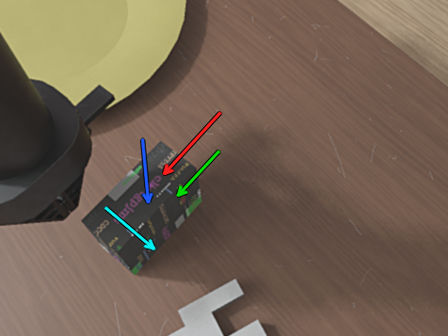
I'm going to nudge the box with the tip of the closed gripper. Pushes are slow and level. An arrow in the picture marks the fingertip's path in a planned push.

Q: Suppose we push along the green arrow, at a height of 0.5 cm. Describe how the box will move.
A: It slides along with almost no turn.
